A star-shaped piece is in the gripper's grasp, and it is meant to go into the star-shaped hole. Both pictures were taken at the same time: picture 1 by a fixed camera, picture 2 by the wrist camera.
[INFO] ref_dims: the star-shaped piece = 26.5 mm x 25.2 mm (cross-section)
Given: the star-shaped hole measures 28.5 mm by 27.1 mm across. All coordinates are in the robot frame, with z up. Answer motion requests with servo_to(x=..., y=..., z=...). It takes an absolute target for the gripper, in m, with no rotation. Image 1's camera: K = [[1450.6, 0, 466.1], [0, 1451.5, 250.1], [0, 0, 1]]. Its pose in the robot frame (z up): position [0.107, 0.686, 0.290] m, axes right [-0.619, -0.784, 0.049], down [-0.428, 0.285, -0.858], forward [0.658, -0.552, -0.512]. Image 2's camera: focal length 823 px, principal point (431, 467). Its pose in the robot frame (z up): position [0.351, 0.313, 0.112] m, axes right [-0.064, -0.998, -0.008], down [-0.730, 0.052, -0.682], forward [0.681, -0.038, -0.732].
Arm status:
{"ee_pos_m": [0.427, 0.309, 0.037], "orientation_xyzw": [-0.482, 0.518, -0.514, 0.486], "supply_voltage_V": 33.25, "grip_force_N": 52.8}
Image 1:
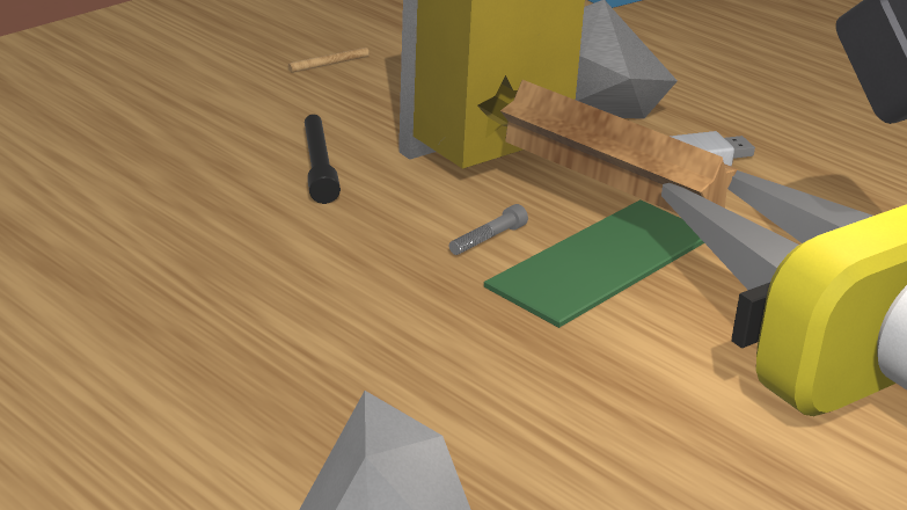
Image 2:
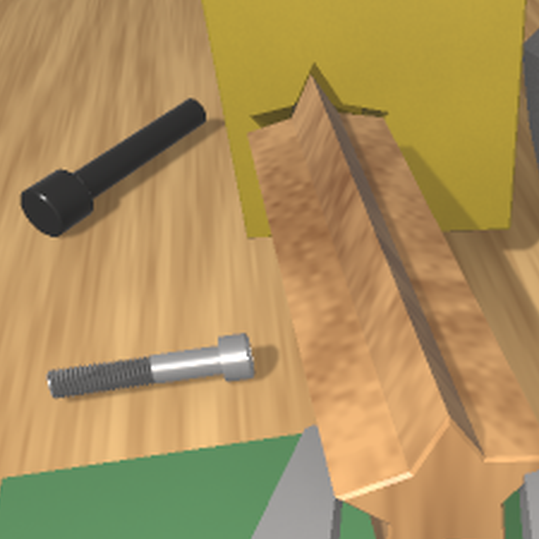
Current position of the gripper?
[0.427, 0.309, 0.037]

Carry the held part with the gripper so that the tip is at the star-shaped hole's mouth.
servo_to(x=0.437, y=0.309, z=0.034)

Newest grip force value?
52.8 N
